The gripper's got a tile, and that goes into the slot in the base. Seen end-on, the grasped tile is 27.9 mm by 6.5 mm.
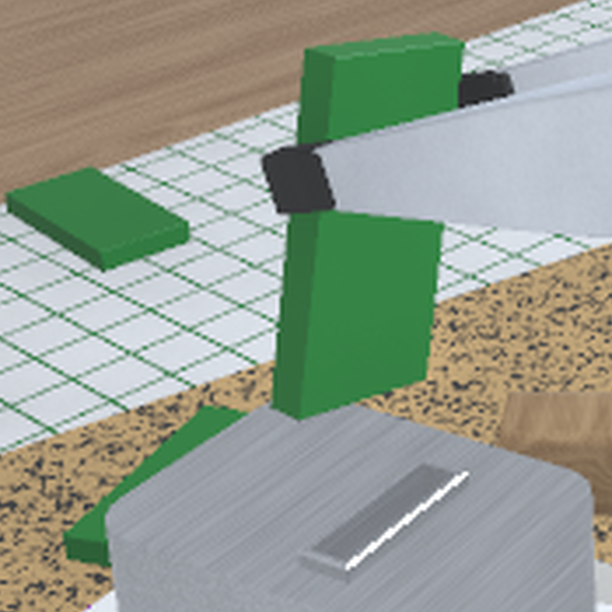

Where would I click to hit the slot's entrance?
[385, 510]
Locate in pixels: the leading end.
[350, 393]
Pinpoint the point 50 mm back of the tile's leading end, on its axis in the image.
[382, 94]
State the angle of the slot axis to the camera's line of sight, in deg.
57°
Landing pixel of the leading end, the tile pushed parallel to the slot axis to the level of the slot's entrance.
[359, 492]
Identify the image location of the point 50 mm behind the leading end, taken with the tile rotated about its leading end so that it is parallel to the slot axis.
[324, 105]
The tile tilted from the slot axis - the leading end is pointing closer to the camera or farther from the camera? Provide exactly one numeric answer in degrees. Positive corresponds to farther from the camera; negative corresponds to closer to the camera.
-6
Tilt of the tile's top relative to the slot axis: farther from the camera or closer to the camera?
farther
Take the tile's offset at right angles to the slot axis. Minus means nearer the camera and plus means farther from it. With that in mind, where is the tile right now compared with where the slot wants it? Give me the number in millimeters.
+6 mm
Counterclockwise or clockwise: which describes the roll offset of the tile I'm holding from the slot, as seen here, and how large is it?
Clockwise, 6°.
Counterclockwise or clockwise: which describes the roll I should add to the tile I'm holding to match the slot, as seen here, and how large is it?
Counterclockwise, 6°.
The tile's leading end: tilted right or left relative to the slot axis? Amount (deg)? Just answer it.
left, 10°
